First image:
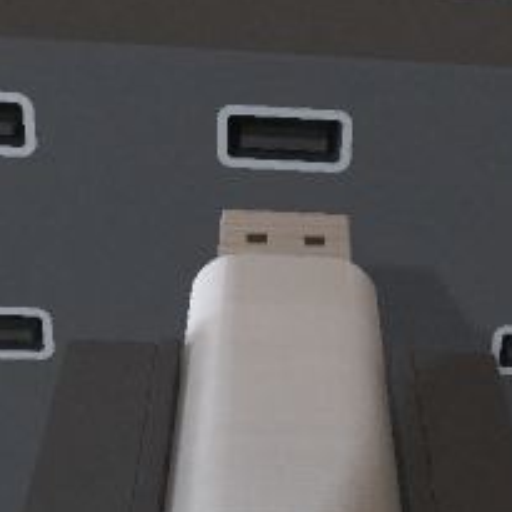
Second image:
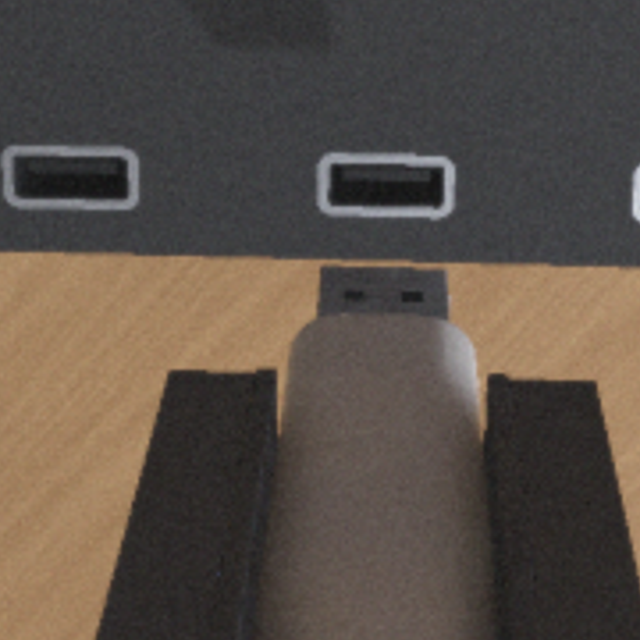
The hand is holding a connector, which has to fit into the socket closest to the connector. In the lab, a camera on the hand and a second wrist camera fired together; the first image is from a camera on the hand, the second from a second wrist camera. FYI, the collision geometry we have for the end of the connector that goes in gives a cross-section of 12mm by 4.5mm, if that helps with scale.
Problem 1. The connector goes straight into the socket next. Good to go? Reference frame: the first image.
Yes. It's lined up and straight, so push it straight in.
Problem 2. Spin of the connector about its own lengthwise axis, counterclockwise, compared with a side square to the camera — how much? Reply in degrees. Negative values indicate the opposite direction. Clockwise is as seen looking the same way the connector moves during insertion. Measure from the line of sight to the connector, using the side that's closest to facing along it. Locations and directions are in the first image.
-2
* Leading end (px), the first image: (284, 232)
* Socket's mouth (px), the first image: (284, 139)
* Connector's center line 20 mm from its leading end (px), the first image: (284, 346)
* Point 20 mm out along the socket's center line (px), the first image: (284, 223)
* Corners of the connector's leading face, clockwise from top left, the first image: (222, 208), (348, 214), (345, 255), (221, 249)
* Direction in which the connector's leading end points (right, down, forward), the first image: [-0.07, -0.58, 0.81]
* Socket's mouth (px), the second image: (386, 185)
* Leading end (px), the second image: (383, 286)
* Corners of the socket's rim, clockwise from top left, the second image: (328, 162), (444, 165), (443, 208), (327, 205)
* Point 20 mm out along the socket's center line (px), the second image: (383, 277)
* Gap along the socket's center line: 21.7 mm
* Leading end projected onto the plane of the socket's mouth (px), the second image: (386, 185)
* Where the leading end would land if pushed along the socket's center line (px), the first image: (284, 139)
